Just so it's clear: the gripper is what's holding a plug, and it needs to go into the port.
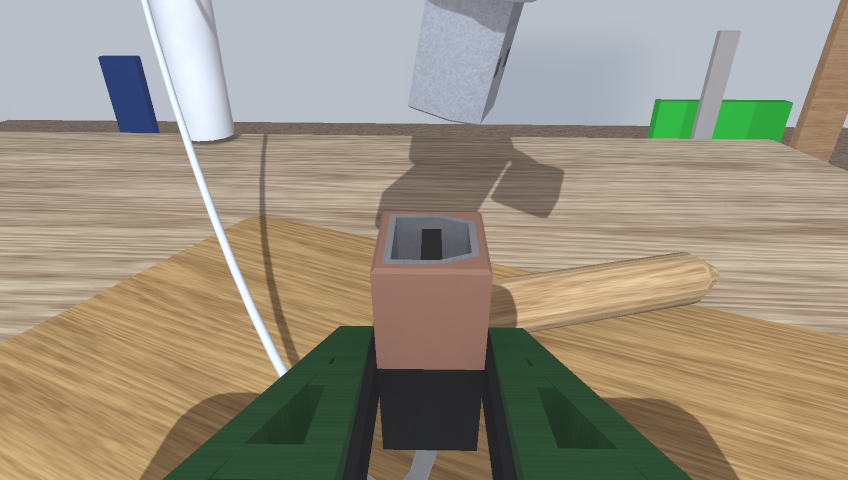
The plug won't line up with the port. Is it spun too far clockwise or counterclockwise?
It's spun 20° too far clockwise.
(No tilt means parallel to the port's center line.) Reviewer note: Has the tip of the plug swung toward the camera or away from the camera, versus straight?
The tip has swung 9° away from the camera.
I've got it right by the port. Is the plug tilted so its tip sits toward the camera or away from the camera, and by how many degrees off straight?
Tip away from the camera, 9°
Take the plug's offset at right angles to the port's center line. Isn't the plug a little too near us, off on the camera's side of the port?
No
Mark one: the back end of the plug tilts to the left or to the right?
right
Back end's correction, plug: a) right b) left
b
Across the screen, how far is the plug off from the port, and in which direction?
2.1 mm to the right
